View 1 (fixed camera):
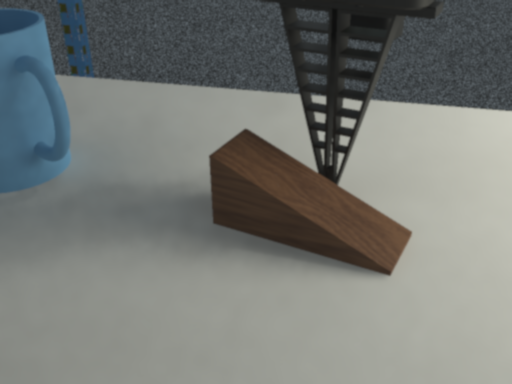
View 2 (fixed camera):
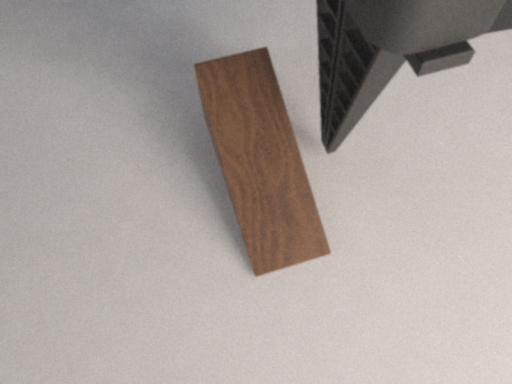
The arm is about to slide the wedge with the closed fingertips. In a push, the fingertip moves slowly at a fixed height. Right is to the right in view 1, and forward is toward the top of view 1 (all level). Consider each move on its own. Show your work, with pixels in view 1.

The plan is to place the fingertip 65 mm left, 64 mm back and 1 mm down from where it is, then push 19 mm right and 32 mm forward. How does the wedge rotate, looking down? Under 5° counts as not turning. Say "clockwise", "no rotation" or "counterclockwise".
Center of mass: (286, 200)
Path: (229, 242) to (262, 213)
Looking along the push, its line passes 14 mm left of the center of mass.
Pushing on the left turns it clockwise.
Answer: clockwise

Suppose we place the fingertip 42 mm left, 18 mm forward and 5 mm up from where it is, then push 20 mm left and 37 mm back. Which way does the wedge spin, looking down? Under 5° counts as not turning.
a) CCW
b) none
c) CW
Center of mass: (286, 200)
Path: (266, 167) to (237, 194)
Looking along the push, its line passes 34 mm right of the center of mass.
Pushing on the right turns it counterclockwise.
Answer: a
